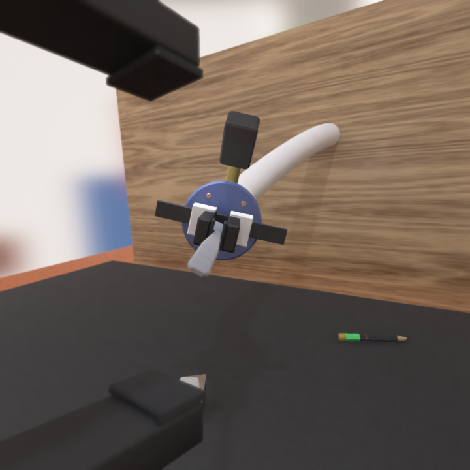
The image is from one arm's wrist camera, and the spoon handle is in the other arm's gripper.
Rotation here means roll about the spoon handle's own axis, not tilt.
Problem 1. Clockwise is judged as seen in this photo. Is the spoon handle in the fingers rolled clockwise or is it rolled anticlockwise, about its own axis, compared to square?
Clockwise
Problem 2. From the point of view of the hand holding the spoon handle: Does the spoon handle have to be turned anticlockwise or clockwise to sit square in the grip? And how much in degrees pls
Clockwise, 16°
